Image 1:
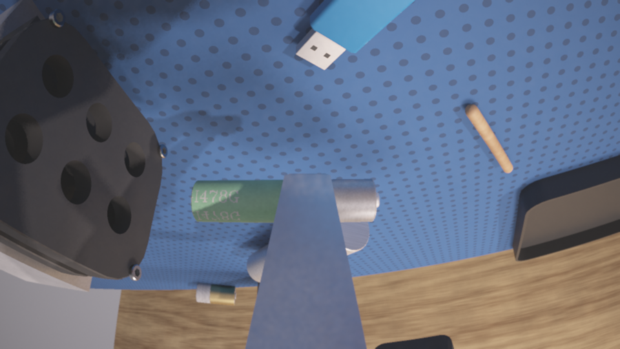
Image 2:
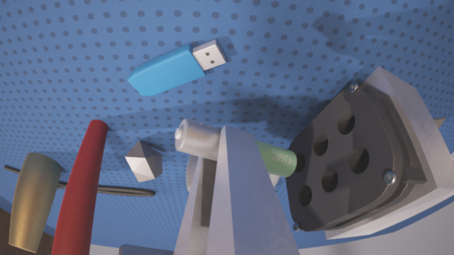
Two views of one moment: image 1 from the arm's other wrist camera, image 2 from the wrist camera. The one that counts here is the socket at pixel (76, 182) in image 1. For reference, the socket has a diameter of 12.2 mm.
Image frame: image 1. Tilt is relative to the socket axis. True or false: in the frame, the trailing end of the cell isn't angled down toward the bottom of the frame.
False
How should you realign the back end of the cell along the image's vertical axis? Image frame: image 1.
Tilt it up
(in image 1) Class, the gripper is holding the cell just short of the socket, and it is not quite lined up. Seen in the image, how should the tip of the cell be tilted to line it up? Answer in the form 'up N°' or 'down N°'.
down 5°
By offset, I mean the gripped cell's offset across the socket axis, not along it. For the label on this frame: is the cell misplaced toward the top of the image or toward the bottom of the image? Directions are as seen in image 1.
Bottom
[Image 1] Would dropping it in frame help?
No
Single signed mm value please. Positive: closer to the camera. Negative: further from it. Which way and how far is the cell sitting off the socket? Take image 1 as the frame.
-9.8
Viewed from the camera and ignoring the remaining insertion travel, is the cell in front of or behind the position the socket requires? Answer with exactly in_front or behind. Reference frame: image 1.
behind
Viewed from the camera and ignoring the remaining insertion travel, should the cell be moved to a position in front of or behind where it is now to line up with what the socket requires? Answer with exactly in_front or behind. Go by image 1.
in_front
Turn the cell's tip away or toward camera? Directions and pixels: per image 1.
away
